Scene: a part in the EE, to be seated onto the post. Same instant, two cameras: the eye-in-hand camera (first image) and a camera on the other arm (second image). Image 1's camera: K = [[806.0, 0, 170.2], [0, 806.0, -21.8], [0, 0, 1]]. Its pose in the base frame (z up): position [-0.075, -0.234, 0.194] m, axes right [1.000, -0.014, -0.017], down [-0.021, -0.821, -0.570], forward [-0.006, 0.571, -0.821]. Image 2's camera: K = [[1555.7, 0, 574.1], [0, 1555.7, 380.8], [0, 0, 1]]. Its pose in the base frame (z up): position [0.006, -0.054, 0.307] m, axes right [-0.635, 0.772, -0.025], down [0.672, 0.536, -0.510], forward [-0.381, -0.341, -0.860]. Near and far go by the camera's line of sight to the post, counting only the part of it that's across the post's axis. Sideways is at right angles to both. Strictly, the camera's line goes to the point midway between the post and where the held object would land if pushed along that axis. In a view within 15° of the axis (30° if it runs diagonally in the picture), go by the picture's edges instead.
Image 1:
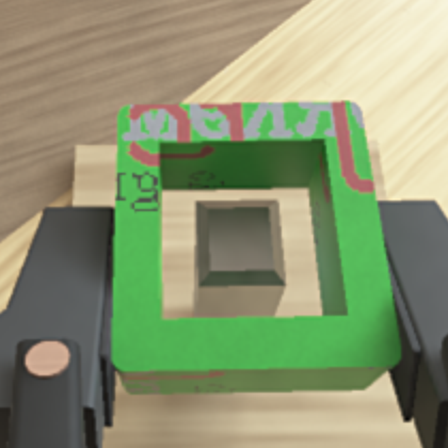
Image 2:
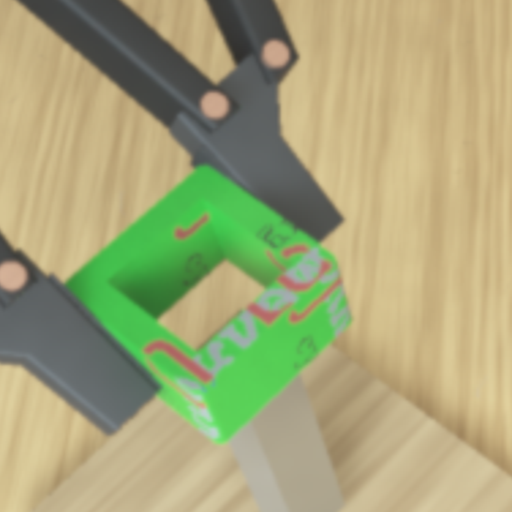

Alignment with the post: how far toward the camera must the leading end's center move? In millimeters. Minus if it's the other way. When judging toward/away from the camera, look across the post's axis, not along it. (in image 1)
-4

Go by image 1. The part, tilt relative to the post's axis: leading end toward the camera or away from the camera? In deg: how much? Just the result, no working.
0°
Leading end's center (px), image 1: (239,264)
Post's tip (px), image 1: (240,238)
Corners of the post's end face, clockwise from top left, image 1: (207,207), (269,206), (274,269), (210,271)
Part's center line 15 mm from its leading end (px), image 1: (245,232)
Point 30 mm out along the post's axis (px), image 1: (254,160)
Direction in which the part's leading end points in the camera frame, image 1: [0.02, 0.57, 0.82]
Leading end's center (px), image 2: (224,331)
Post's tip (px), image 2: (238,345)
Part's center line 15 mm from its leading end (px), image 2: (204,284)
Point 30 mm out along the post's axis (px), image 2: (198,246)
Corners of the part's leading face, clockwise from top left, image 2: (91,344), (226,225), (356,319), (221,448)
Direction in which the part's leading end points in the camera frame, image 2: [0.02, 0.51, 0.86]
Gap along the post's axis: 0 mm
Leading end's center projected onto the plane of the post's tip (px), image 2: (224,332)
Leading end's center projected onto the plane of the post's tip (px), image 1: (239,265)

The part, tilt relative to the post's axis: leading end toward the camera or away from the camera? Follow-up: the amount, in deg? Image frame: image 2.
0°

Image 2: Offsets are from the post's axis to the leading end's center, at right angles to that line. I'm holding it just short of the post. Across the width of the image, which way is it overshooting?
To the left.
